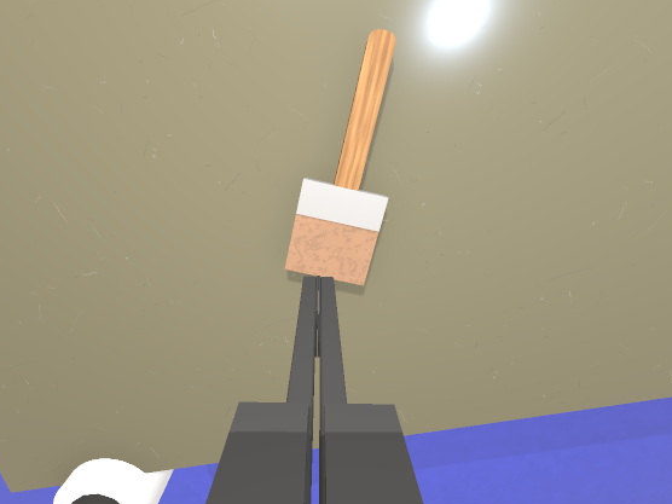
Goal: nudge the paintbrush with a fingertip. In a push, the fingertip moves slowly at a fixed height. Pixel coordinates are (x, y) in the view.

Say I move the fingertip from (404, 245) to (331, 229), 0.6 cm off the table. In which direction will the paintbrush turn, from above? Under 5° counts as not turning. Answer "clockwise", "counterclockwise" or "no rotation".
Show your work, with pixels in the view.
In the view, it goes mostly left.
The center of mass is at (343, 194).
The push's line passes below the center of mass.
Pushing left, below the center of mass, turns it clockwise.
Answer: clockwise
